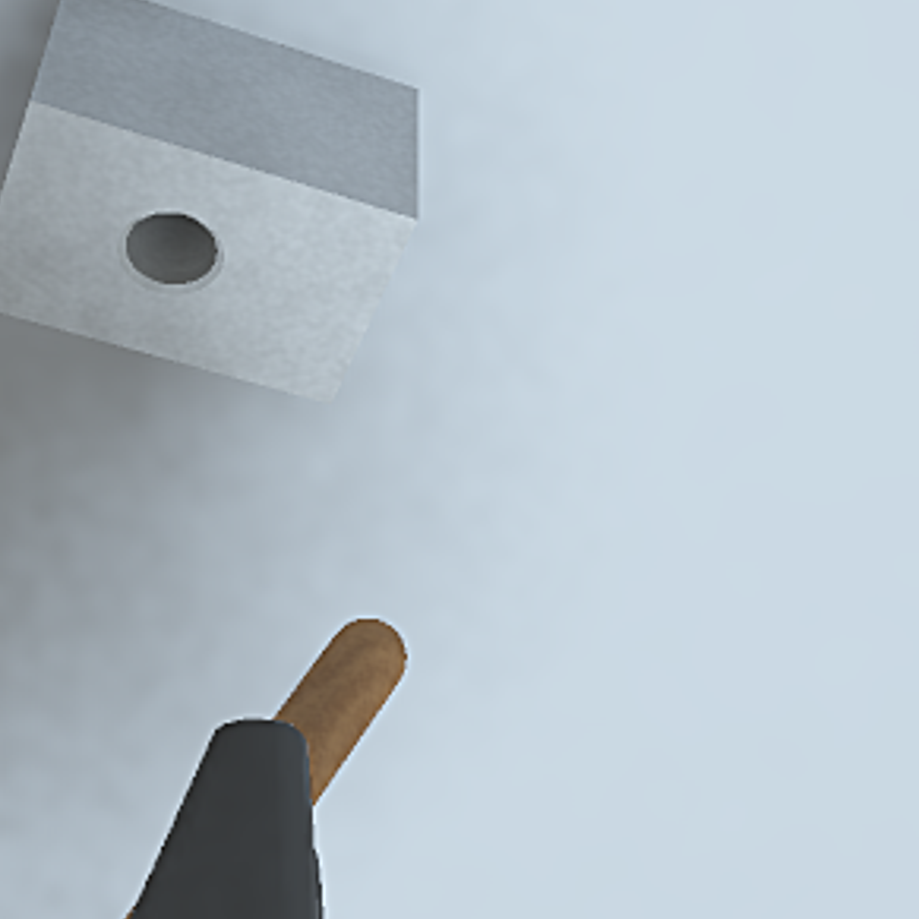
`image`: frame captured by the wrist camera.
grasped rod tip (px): (385,632)
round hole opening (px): (170,253)
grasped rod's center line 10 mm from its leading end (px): (317,727)
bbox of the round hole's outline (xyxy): [125, 216, 216, 289]
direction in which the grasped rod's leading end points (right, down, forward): [0.42, -0.52, 0.74]
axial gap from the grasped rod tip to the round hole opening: 16.6 mm
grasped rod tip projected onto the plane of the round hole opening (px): (389,476)
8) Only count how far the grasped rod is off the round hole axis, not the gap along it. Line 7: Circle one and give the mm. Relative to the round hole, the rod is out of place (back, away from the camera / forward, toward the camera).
Back, away from the camera, 20.6 mm
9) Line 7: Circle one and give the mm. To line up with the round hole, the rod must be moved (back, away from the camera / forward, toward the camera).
Forward, toward the camera, 20.6 mm
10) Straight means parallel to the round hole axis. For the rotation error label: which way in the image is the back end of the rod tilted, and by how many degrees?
Left, 27.3°
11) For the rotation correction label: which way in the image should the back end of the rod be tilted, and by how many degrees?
Right, 27.3°
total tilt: 27.4°
